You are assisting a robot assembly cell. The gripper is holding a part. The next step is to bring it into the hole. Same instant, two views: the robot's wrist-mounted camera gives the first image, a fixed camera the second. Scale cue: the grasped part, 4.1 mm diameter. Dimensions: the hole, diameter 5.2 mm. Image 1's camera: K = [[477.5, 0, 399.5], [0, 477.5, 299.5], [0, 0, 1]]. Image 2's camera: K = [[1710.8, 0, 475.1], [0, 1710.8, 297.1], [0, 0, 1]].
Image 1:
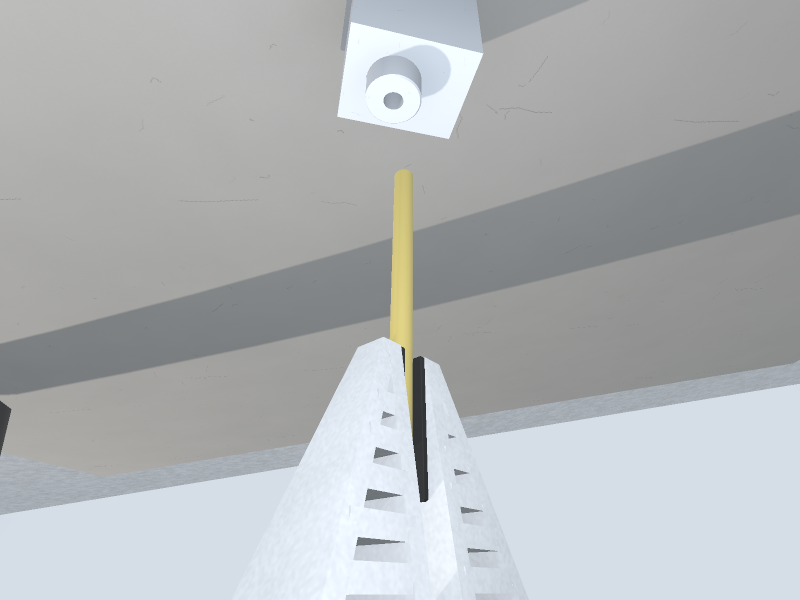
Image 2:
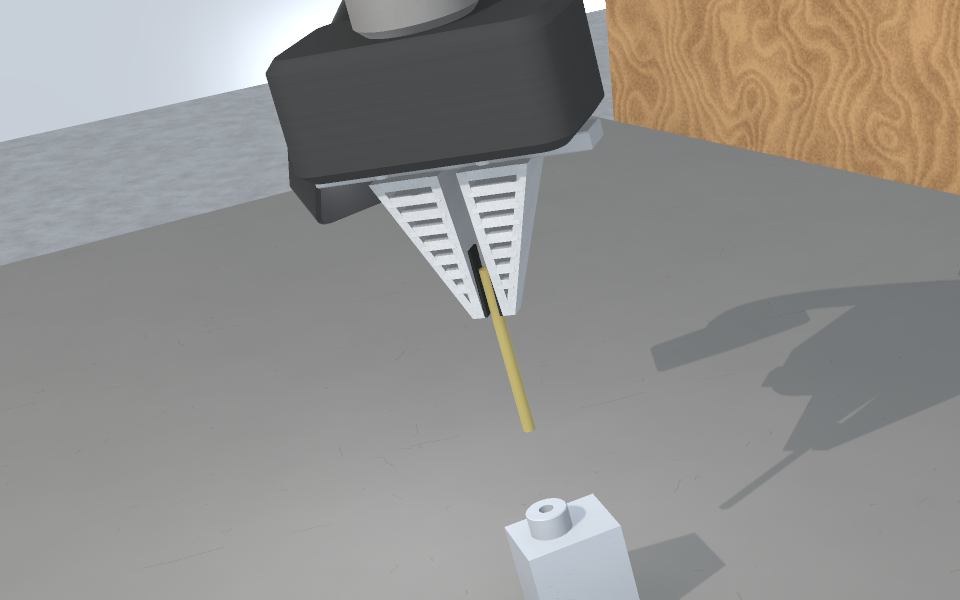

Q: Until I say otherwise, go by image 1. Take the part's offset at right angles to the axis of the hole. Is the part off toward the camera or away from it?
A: toward
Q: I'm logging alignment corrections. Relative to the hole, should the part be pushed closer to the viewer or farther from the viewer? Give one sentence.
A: It should be pushed farther from the viewer.
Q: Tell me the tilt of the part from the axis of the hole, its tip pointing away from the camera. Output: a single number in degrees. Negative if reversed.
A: 0
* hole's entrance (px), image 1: [393, 101]
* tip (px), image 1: [403, 176]
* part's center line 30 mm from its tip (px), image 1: [402, 291]
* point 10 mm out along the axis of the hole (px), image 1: [392, 127]
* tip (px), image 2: [529, 429]
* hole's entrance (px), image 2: [546, 508]
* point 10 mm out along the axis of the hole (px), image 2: [539, 483]
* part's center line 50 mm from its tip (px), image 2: [492, 294]
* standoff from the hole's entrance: 29 mm
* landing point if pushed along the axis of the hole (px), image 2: [549, 503]
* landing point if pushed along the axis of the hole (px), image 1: [404, 93]
